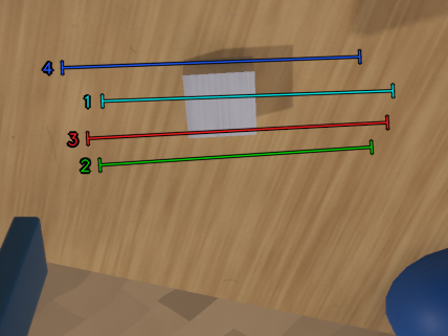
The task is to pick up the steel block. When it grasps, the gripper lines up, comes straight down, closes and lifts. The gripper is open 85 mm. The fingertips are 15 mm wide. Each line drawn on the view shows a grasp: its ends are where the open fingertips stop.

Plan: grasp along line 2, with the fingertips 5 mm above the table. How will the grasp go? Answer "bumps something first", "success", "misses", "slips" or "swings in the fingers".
misses
